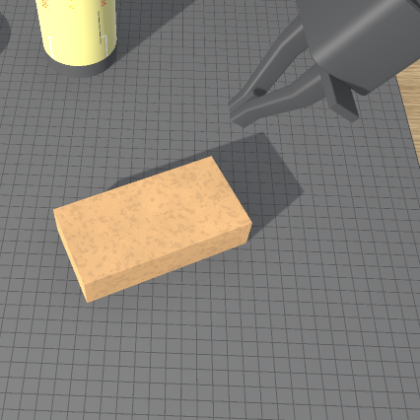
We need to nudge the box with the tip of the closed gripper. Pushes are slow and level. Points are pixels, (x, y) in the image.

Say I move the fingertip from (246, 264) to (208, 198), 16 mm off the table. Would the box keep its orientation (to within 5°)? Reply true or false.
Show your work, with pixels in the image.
In the image, it goes mostly up.
The center of mass is at (151, 226).
The push's line passes right of the center of mass.
Pushing up, right of the center of mass, turns it counterclockwise.
Answer: false
